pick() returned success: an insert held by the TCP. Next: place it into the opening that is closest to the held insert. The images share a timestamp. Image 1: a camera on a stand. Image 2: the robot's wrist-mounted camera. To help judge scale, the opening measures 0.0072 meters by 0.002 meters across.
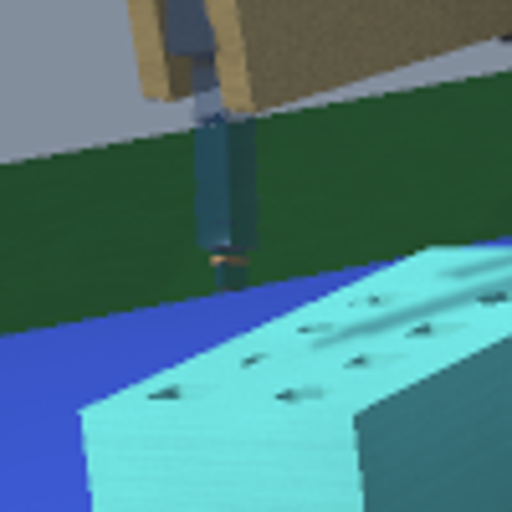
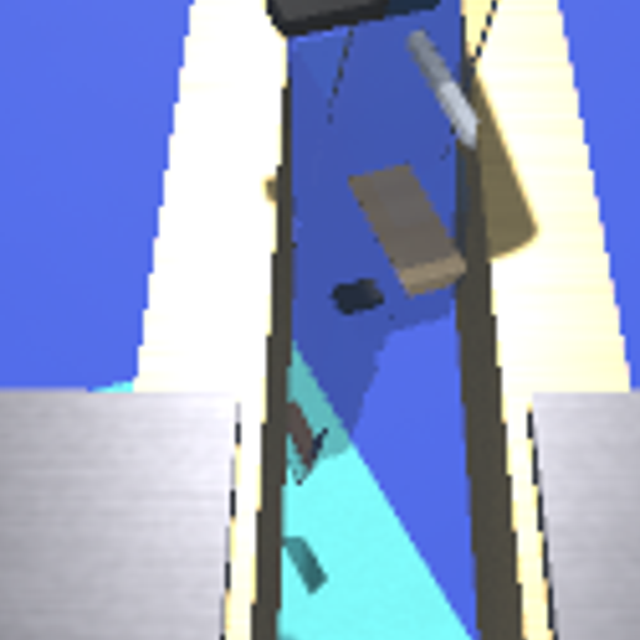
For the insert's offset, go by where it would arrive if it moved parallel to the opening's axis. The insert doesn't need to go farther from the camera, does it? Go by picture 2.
No, it doesn't.
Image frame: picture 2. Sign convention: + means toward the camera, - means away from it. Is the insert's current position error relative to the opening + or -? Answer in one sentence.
The error is -.
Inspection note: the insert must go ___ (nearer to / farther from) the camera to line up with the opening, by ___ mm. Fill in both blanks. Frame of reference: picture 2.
Nearer to, 3.2 mm
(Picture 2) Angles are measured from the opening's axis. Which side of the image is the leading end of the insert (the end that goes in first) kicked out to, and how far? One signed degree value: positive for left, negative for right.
8.7°
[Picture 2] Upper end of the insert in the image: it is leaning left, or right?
right
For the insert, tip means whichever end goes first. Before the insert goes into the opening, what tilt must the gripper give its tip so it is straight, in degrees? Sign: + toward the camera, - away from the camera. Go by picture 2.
+13.3°
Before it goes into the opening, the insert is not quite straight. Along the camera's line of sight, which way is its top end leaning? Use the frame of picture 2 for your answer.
Toward the camera
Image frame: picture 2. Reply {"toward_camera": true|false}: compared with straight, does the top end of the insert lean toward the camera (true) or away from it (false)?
{"toward_camera": true}
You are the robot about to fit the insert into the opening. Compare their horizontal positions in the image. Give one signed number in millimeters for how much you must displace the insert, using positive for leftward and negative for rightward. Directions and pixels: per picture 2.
-1.2 mm
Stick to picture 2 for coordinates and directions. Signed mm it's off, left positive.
1.2 mm
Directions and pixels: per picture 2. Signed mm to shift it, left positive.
-1.2 mm
